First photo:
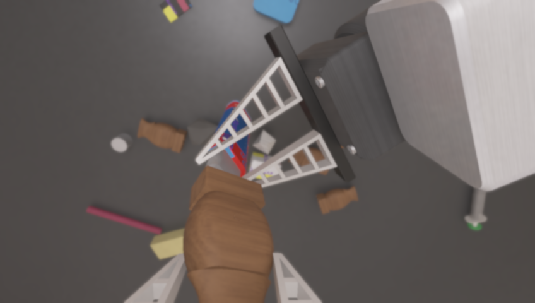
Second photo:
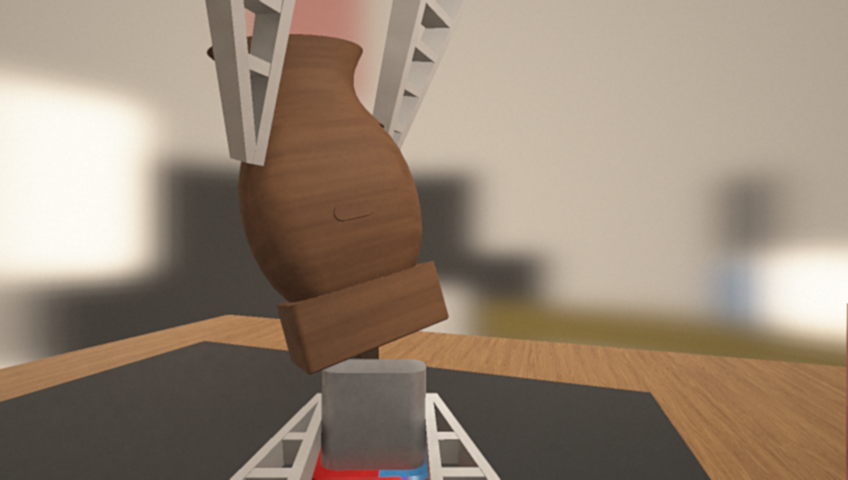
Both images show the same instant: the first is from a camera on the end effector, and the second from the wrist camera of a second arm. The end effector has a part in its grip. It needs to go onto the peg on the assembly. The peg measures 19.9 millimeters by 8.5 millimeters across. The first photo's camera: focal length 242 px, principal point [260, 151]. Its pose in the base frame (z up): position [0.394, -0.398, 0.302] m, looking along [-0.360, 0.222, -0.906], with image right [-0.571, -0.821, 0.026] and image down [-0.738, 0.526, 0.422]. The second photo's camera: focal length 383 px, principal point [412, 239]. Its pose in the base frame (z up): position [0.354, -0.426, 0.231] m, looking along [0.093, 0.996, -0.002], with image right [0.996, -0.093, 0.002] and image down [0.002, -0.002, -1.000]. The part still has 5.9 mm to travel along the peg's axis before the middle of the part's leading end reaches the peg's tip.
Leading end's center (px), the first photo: [227, 186]
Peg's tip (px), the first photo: [221, 182]
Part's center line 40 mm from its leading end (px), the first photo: [232, 281]
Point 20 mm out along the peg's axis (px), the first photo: [213, 210]
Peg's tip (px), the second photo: [374, 365]
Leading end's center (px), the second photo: [370, 339]
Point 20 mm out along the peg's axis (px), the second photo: [375, 262]
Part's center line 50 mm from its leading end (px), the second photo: [299, 80]
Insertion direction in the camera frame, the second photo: [-0.01, 1.00, -0.02]
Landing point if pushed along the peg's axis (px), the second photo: [370, 372]
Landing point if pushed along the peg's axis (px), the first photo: [228, 179]

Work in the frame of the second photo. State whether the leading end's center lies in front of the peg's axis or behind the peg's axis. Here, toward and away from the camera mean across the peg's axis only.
In front

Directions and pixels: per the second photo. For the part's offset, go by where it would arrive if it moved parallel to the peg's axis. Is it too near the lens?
Yes

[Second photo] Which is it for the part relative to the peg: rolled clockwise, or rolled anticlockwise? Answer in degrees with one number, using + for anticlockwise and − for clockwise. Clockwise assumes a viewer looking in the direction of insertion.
27.1

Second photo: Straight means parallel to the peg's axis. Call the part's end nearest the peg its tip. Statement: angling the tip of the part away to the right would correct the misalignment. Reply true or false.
false

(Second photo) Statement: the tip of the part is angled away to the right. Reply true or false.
true

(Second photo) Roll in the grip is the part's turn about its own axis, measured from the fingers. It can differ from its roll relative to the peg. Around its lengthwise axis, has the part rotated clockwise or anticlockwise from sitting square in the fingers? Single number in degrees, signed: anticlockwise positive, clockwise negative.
-31.1

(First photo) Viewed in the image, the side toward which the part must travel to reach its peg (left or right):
Left

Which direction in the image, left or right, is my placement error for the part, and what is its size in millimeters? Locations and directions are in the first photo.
Right, 3.0 mm
